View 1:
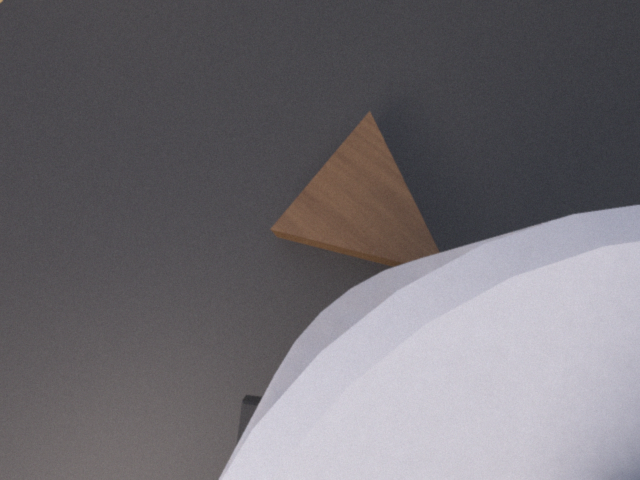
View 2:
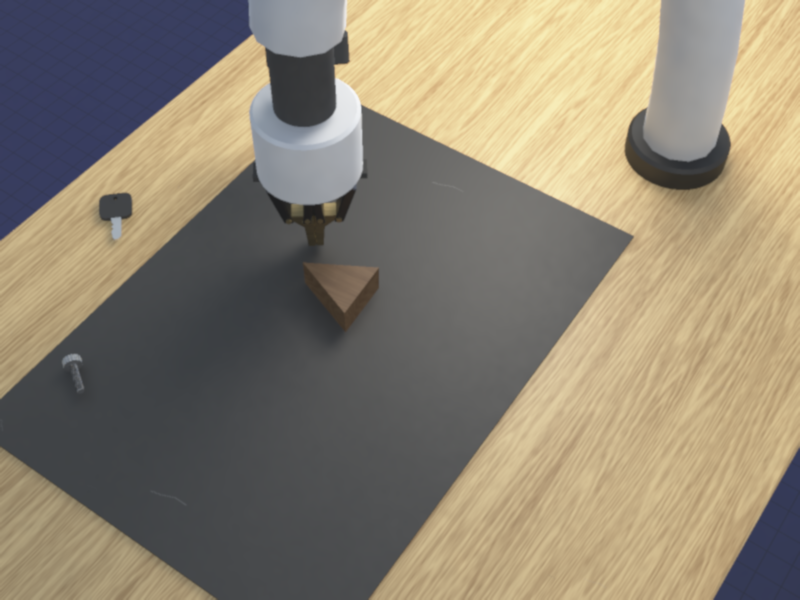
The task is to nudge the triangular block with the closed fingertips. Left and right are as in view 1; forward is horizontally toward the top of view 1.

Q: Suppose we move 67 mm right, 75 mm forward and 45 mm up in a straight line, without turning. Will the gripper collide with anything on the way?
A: No.
